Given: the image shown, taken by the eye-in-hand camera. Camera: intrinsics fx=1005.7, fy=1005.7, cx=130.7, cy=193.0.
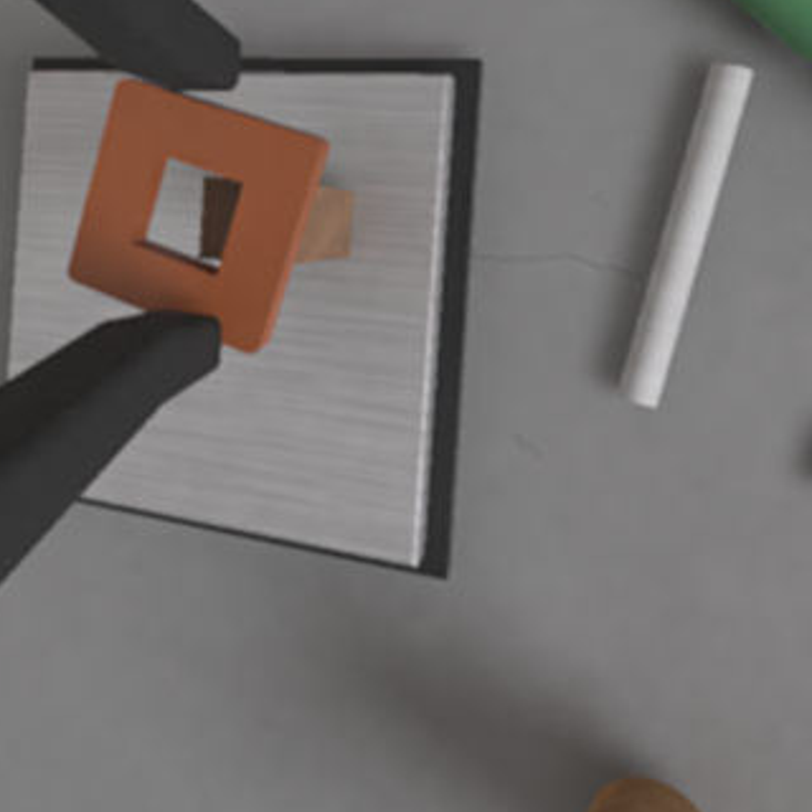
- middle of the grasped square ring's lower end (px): (199, 210)
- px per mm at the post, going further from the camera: 6.8

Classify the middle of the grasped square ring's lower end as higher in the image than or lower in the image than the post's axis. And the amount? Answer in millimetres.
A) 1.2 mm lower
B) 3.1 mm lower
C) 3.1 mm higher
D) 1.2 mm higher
D

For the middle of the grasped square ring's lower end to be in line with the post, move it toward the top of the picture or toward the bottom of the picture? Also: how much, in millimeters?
1.2 mm down

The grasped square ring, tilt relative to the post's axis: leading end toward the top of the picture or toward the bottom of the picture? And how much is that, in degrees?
7 degrees up

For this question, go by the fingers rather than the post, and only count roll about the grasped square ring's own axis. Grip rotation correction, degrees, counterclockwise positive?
+15°

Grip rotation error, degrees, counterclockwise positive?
-15°

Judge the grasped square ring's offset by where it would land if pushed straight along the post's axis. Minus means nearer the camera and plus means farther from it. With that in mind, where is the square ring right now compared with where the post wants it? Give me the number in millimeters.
+4.7 mm
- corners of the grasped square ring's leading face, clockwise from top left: (133, 76), (333, 139), (268, 349), (81, 272)
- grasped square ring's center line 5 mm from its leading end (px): (186, 214)
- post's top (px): (238, 220)
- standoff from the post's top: 3.2 mm
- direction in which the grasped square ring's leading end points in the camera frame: [0.43, -0.08, 0.90]
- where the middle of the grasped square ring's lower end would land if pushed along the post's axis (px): (207, 210)
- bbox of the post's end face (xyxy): [202, 182, 275, 259]

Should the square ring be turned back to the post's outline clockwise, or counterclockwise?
counterclockwise

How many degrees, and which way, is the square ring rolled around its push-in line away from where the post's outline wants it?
15° clockwise.
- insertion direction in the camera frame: [0.42, 0.03, 0.91]
